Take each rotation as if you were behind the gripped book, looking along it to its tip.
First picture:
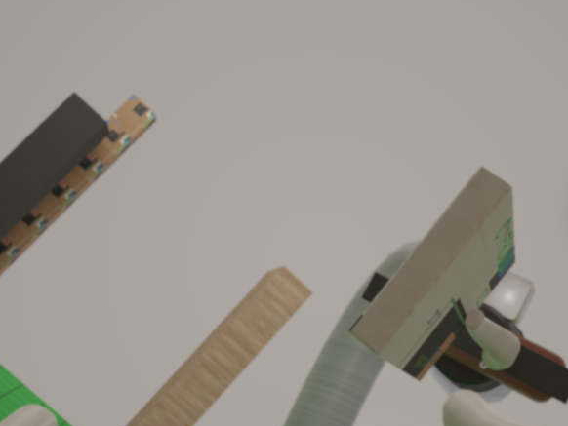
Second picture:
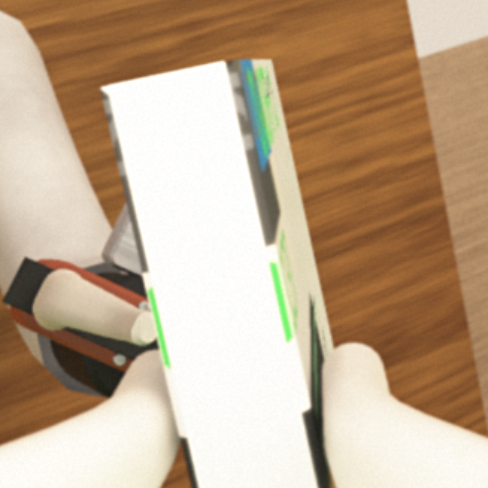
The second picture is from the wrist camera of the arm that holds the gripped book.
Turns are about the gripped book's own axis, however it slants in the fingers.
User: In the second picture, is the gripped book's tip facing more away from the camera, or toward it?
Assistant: away

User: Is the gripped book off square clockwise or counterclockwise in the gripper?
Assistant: counterclockwise

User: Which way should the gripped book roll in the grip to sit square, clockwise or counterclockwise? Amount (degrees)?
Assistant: clockwise, 11 degrees
